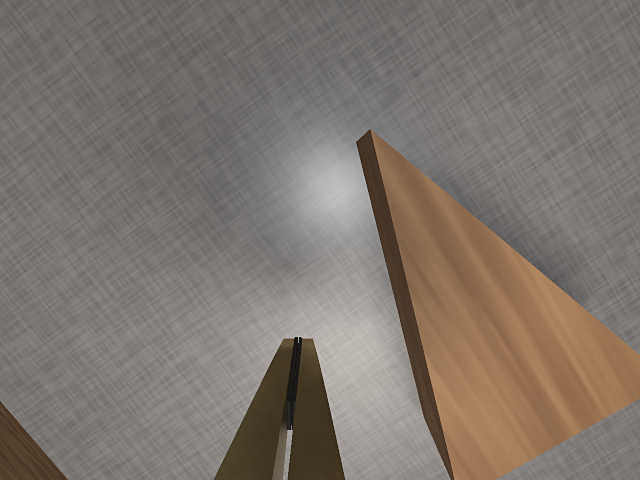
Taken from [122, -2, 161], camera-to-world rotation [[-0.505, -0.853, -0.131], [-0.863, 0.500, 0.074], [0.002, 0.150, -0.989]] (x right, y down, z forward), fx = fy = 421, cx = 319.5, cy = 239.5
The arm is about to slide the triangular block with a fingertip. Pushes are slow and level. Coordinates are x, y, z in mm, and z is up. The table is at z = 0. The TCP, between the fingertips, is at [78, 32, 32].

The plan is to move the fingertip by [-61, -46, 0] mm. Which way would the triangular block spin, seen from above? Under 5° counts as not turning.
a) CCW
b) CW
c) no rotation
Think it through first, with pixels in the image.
The push goes from [298, 348] to [511, 432].
In the image, it goes mostly right.
The center of mass is at [475, 319]. Projected to the push's height, it's at [486, 329].
The push's line passes below the center of mass.
Pushing right, below the center of mass, turns it counterclockwise.
Answer: a
